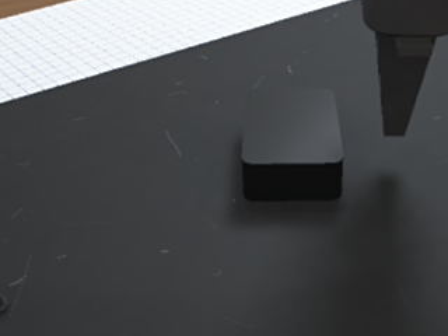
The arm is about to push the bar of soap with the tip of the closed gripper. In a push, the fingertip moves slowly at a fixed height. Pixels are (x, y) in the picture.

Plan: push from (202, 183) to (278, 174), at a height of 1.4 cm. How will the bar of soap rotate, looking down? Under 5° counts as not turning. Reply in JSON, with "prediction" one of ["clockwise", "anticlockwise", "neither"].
{"prediction": "anticlockwise"}
